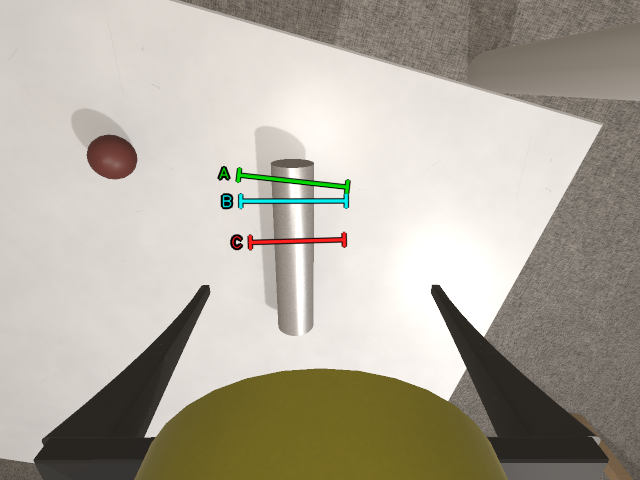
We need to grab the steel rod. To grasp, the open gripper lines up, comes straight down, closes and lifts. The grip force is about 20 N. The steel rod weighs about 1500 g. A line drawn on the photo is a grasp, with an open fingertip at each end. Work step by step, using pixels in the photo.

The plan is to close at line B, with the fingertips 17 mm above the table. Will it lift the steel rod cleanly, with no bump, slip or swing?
Open fingertips: [240, 201] and [346, 200]
Way in: clear.
The fingers overlap it by 21 mm from their tips.
Width at the pads: 37 mm
Once gripped, the pads press on it head-on.
Weight: about 1500 g
Center of mass: [294, 252], 51 mm horizontally from the middle of where it's gripped
That's more twist than the pads can resist.
Answer: No.
